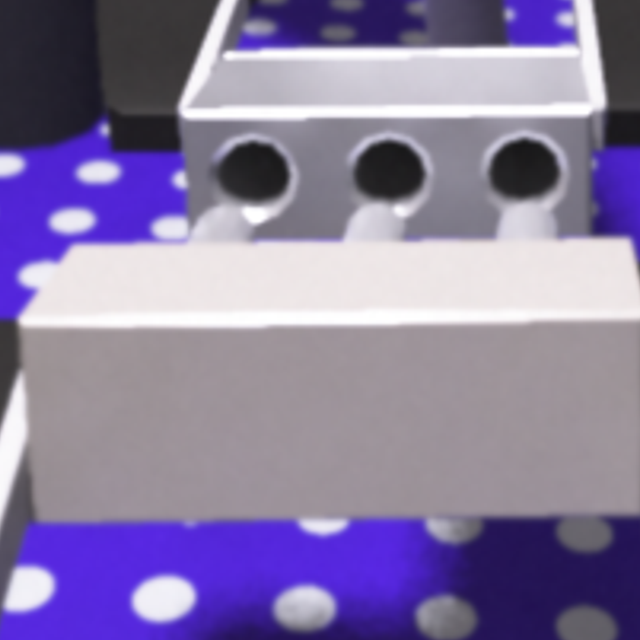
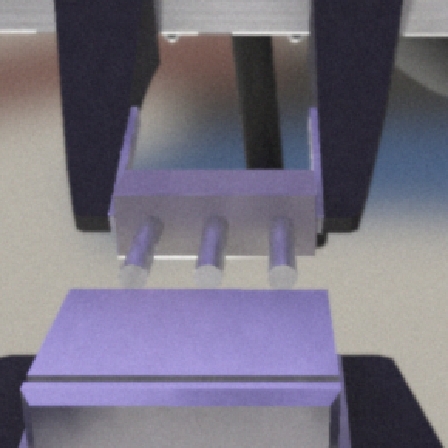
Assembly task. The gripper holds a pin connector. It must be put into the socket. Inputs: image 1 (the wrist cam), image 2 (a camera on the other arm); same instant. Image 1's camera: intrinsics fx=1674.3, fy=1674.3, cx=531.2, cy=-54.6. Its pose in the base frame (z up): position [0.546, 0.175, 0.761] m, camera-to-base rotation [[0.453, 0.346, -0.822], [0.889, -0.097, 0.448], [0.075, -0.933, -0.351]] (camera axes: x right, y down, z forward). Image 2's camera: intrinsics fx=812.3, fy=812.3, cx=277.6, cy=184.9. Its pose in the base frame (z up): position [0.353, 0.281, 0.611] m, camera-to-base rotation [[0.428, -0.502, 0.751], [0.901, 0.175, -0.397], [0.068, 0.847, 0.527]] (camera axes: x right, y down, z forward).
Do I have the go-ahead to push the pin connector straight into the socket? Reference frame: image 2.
Yes. It's lined up and straight, so slide it straight in.
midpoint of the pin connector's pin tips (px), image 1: (376, 232)
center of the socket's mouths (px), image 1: (389, 176)
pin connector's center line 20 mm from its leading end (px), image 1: (356, 328)
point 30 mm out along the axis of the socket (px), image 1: (361, 301)
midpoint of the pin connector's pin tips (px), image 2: (207, 277)
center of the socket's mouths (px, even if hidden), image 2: (200, 325)
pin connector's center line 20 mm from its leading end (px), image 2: (215, 228)
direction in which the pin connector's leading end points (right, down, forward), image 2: [0.01, 0.35, -0.94]
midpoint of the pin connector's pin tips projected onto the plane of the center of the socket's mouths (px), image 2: (200, 325)
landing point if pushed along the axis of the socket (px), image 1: (389, 176)

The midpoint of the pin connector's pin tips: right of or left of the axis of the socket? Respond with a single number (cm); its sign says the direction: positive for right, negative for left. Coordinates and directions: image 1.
0.00
